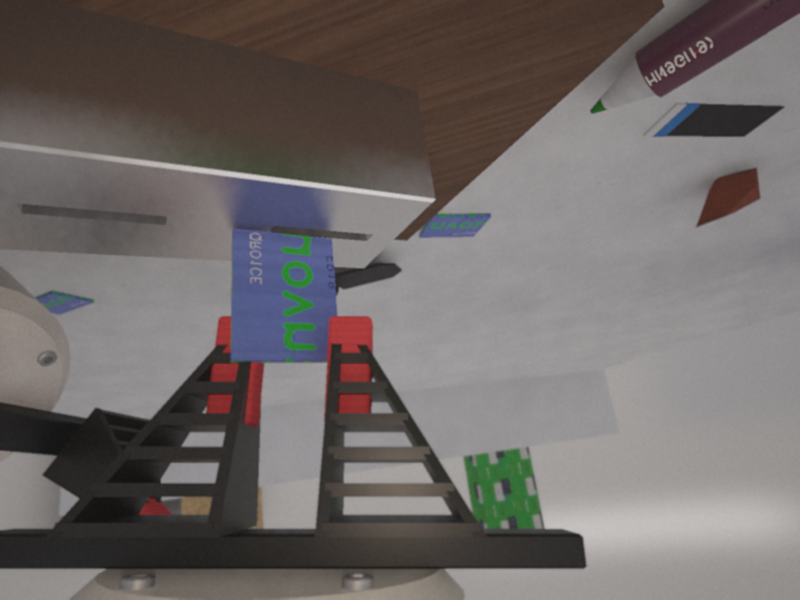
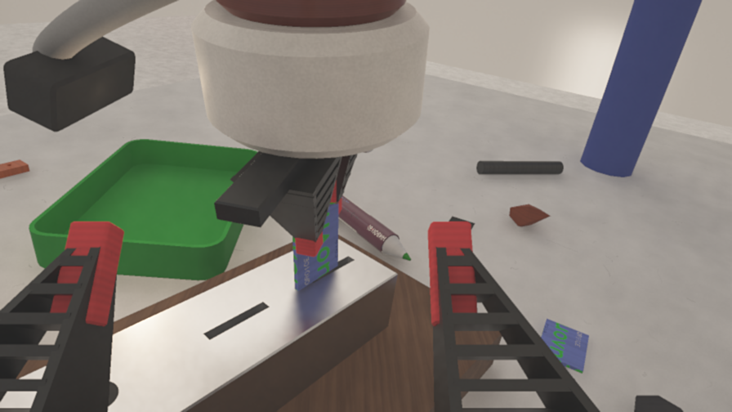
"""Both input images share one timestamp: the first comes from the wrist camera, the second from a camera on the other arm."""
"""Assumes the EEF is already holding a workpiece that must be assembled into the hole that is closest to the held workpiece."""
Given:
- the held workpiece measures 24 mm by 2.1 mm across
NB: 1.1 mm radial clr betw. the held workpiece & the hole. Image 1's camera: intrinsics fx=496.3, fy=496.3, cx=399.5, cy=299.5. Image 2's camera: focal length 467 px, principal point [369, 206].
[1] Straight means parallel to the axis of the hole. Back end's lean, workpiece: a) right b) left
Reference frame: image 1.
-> b

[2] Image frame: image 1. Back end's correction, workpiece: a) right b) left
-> a

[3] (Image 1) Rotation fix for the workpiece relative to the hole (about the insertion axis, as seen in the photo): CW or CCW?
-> CW

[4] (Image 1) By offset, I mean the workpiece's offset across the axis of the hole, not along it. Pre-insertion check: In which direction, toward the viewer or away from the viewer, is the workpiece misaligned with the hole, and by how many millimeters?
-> Toward the viewer, 2 mm

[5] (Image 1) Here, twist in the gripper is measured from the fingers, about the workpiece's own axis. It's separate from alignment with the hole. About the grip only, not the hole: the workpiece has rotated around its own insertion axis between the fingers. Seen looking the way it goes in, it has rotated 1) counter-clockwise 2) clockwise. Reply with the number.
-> 2

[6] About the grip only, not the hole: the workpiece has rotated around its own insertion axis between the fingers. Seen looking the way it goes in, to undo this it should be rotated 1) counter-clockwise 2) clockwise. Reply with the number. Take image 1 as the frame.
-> 1

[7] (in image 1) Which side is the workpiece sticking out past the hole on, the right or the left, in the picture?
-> left

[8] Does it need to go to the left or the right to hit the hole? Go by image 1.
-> right

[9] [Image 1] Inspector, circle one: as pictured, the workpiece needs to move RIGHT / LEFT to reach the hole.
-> Right

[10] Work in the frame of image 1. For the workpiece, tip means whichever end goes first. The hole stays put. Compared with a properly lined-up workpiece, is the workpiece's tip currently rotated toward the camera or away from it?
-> The tip is rotated 4° away from the camera.
